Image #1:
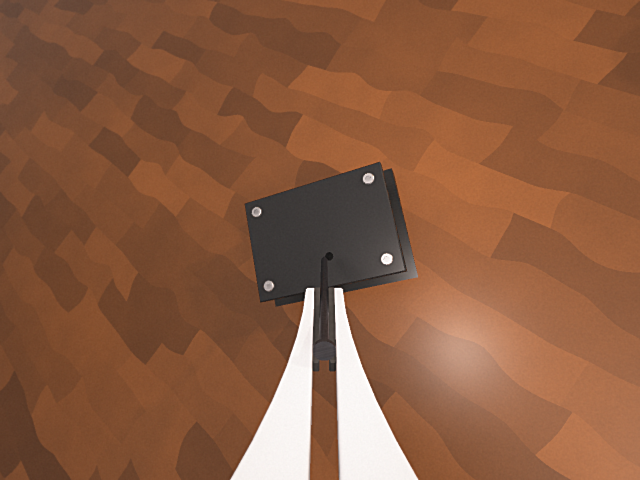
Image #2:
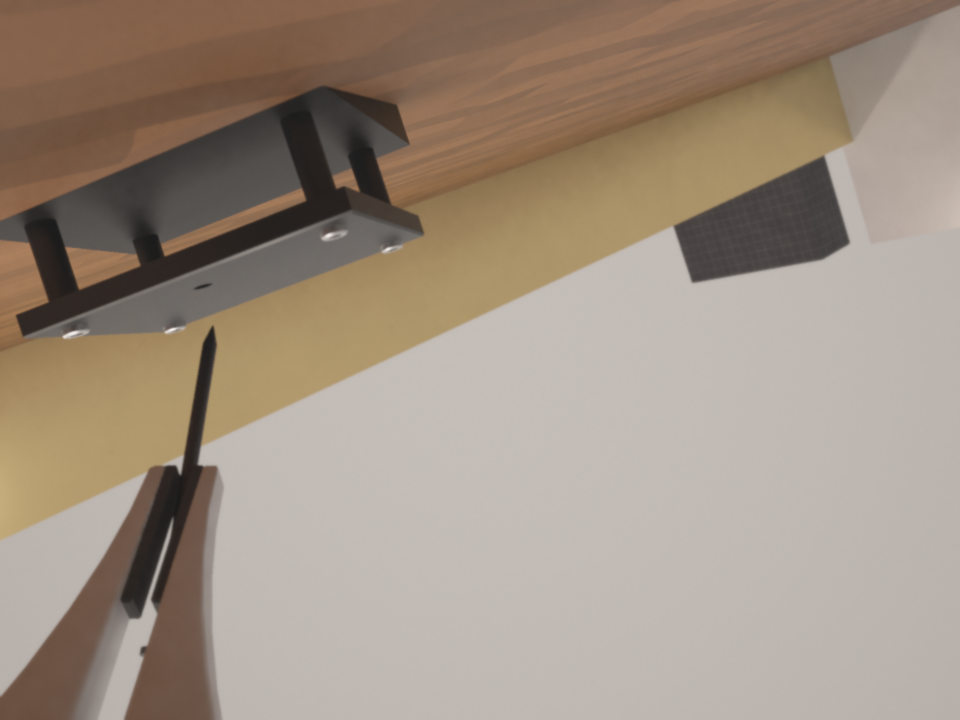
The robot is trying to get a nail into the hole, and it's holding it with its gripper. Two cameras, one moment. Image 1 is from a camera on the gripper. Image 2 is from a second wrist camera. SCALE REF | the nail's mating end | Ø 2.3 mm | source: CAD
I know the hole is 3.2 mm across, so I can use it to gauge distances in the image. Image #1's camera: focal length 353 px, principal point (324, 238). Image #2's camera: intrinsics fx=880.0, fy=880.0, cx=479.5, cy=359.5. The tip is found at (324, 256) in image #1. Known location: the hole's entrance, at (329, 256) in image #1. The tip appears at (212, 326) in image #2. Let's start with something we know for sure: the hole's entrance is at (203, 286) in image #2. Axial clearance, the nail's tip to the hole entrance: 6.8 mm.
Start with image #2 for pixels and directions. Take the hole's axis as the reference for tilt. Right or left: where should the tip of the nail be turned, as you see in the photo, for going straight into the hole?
left

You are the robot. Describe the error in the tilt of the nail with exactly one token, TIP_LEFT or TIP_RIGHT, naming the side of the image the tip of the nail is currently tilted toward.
TIP_RIGHT

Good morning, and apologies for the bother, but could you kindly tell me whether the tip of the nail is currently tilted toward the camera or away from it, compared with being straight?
Away
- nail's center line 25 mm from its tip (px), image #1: (324, 290)
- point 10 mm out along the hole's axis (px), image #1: (320, 254)
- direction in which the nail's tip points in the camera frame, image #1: [0.00, -0.35, 0.94]
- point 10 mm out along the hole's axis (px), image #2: (222, 343)
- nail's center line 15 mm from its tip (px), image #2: (199, 408)
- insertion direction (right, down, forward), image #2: [-0.32, -0.95, 0.01]
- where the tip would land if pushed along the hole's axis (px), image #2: (199, 286)
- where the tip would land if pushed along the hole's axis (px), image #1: (330, 257)

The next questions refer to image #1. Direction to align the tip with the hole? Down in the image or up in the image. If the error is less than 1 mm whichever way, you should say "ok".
ok
